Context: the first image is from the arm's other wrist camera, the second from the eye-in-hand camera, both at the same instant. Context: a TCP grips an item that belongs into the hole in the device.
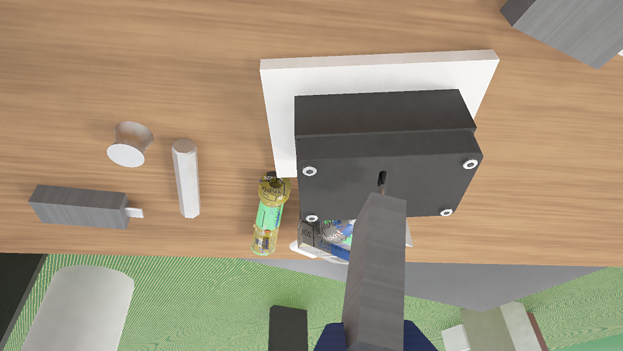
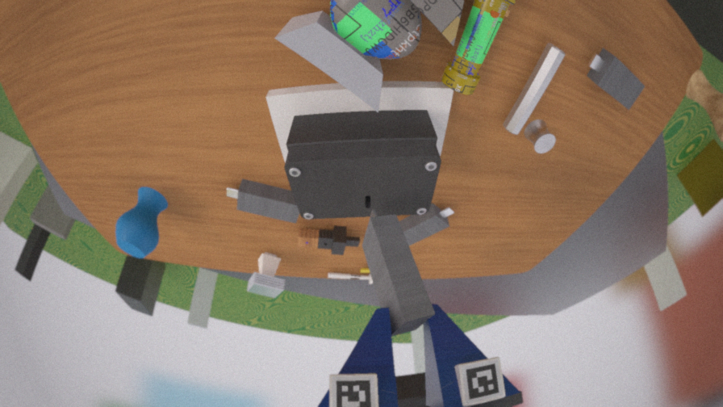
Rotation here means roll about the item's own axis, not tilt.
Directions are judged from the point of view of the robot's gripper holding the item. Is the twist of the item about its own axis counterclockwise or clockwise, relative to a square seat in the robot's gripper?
Clockwise
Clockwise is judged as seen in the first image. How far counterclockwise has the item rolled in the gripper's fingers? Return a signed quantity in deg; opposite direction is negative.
-11
